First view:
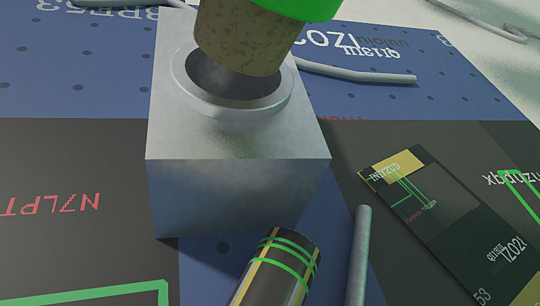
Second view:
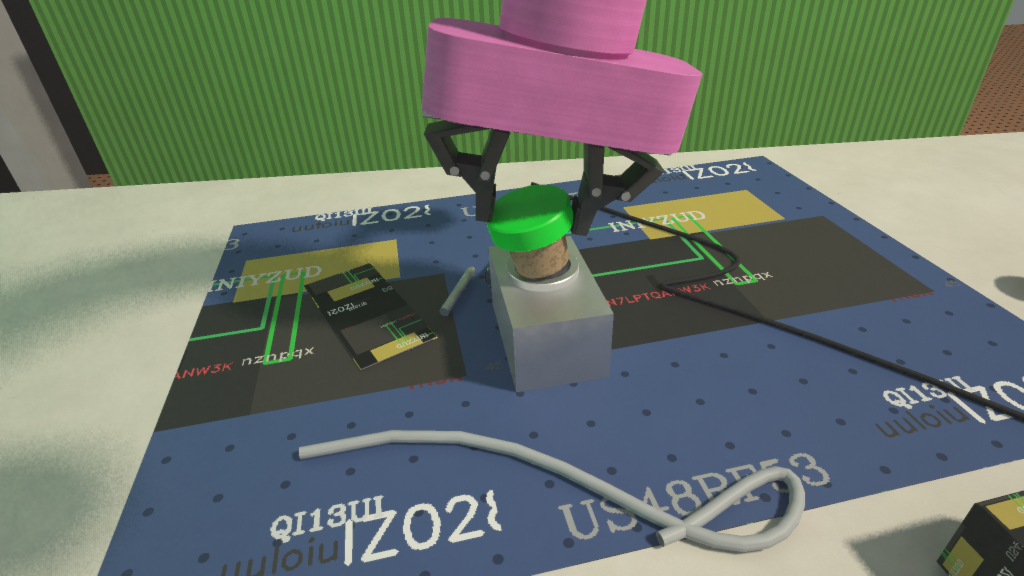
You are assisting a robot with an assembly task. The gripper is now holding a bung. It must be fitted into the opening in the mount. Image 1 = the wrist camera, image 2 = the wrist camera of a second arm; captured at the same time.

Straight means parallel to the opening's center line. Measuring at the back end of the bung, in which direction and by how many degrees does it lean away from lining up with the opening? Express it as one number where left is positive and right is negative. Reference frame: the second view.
+12°
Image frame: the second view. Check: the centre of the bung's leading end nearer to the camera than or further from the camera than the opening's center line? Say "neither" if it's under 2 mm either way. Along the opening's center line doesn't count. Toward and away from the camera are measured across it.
nearer
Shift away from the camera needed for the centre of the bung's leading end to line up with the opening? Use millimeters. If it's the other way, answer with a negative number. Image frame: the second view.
+4.7
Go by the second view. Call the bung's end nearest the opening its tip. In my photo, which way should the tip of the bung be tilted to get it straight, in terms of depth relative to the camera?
Toward the camera
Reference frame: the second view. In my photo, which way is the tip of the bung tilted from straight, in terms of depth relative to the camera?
Away from the camera
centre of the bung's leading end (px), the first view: (238, 47)
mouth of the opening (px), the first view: (234, 68)
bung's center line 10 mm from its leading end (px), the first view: (249, 20)
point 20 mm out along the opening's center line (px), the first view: (242, 10)
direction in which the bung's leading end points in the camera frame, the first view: [-0.41, 0.66, 0.63]
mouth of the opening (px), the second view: (542, 264)
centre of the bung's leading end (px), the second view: (542, 260)
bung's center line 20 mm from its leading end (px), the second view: (533, 231)
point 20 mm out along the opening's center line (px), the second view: (541, 233)
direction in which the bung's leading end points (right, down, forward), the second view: [0.26, 0.76, 0.60]
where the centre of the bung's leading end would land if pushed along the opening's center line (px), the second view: (542, 268)
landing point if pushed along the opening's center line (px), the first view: (236, 61)
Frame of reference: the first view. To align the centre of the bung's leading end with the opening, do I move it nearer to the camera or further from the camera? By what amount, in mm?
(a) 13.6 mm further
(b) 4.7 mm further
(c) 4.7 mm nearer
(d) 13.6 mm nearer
c
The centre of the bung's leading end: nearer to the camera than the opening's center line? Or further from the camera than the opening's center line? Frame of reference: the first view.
further
